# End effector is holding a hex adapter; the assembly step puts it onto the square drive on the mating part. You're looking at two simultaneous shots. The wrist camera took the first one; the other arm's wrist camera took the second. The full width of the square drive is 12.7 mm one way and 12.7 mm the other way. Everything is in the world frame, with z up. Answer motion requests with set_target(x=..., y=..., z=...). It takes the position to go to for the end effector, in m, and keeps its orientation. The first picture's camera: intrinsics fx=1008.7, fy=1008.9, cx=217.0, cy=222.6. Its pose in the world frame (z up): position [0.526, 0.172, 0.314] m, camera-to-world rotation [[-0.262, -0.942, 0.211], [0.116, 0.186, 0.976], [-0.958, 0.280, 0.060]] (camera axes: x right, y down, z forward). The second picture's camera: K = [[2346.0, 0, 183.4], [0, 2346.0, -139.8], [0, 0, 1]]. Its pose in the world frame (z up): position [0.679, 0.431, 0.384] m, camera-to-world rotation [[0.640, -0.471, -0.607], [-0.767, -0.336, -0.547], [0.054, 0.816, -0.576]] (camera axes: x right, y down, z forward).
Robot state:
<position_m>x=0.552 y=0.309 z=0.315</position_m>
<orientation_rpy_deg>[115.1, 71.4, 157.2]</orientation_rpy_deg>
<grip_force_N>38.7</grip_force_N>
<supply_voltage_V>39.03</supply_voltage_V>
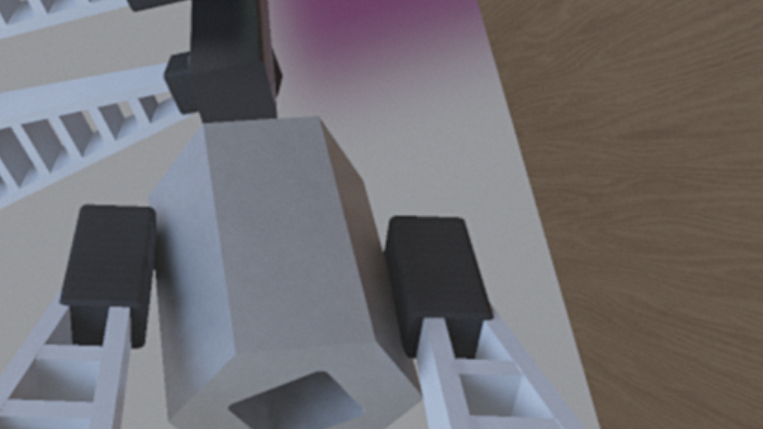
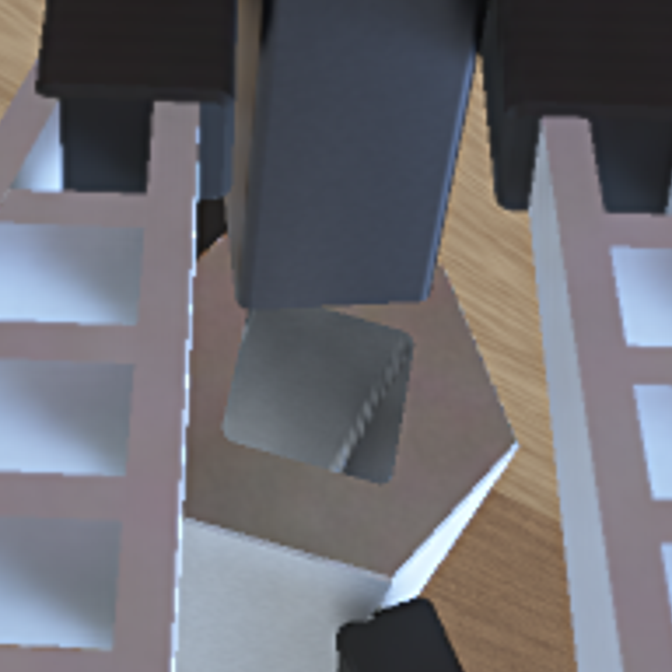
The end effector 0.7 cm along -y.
set_target(x=0.552, y=0.302, z=0.315)
